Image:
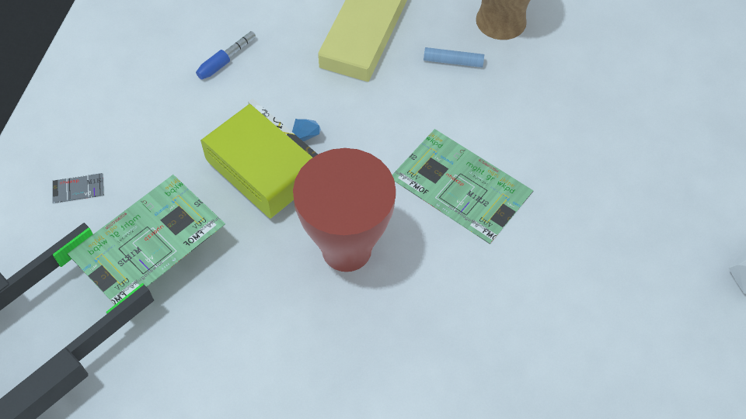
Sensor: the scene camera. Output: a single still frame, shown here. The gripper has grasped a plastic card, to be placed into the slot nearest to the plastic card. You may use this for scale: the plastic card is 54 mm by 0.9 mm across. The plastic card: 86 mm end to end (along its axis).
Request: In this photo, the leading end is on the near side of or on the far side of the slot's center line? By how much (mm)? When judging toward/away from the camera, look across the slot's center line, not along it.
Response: Unclear from this view: somewhere between 7 mm to the near side and 4 mm to the far side. I'd look again from closer, or from another side.
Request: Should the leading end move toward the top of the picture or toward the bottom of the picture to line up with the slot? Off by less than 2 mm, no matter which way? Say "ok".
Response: ok
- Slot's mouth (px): (233, 172)
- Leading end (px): (199, 198)
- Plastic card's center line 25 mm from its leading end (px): (169, 221)
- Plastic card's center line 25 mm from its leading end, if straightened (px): (169, 221)
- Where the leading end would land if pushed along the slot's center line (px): (233, 172)
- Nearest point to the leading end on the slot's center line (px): (199, 198)
